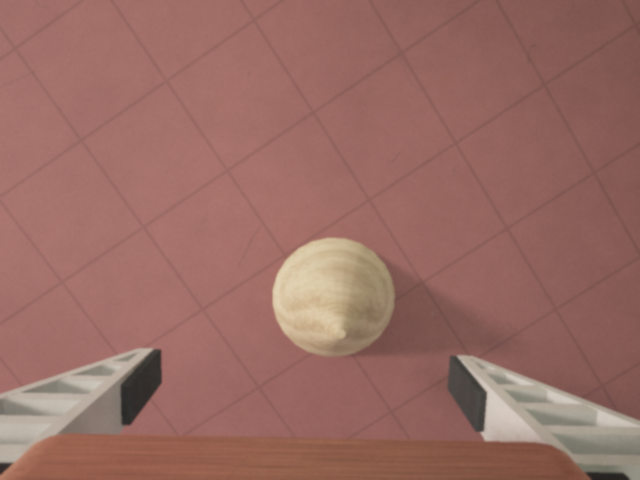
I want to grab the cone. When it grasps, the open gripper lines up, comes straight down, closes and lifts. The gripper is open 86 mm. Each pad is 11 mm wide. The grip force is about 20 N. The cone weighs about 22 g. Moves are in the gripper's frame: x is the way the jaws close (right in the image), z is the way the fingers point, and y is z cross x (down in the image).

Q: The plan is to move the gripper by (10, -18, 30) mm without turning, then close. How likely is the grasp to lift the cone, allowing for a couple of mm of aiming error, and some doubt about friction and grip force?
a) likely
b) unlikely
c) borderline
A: b

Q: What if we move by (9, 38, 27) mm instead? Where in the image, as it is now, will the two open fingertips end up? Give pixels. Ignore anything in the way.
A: (210, 434) and (442, 438)

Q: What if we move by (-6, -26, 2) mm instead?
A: (142, 279) and (430, 286)
